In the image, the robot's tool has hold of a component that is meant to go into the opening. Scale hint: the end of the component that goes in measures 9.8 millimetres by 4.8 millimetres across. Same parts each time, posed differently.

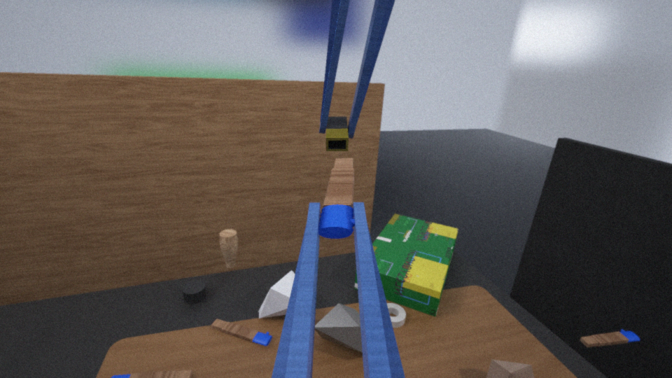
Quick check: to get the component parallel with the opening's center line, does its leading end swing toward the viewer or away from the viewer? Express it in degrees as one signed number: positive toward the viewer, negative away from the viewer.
5
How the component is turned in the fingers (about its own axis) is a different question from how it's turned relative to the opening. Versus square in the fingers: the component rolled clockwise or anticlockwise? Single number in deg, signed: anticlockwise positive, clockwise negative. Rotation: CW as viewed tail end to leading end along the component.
2
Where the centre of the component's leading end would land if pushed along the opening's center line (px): (343, 144)

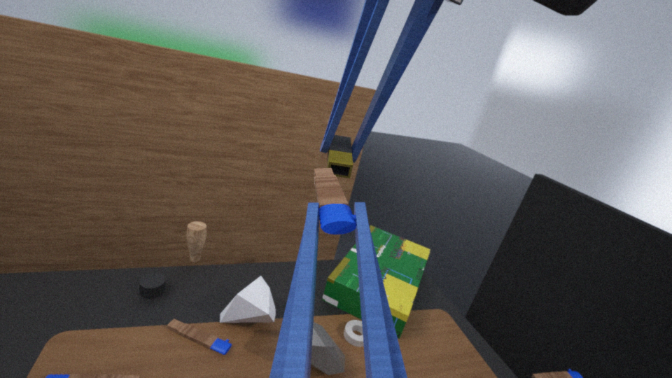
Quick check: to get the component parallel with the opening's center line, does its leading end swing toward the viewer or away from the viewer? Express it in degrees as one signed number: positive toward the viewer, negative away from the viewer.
13
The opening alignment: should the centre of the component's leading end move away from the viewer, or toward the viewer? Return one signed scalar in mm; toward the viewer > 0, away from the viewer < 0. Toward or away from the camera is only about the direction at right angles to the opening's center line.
-0.9
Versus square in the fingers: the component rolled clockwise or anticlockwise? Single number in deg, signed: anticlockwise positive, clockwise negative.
0
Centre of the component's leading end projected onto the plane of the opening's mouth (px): (323, 168)

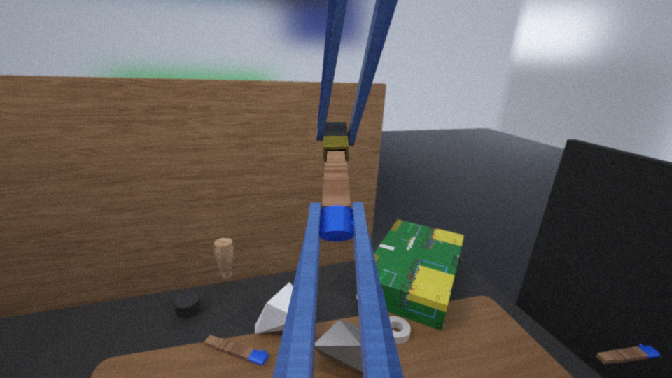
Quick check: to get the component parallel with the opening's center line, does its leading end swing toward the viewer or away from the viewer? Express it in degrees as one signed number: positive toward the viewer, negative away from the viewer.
0
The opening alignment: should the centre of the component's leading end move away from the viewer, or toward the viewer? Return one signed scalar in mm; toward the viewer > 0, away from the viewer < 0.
0.0
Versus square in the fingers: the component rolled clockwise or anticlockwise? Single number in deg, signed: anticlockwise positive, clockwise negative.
0
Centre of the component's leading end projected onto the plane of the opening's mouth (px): (336, 154)

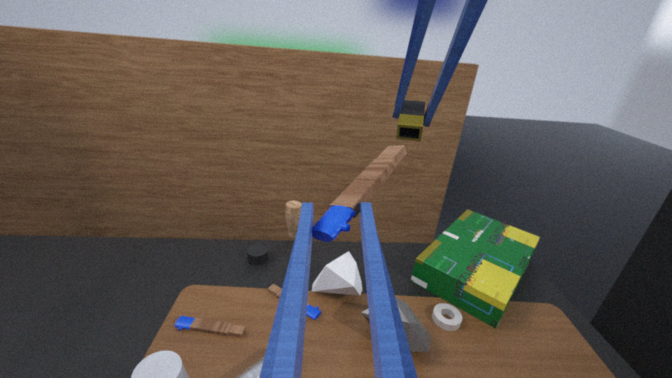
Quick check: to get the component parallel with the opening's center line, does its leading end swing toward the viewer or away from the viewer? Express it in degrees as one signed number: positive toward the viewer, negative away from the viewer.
-7
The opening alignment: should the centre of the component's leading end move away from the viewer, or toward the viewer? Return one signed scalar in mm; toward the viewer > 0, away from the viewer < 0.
0.0
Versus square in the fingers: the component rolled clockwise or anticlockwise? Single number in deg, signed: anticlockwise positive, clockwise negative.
24
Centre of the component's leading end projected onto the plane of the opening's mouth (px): (401, 131)
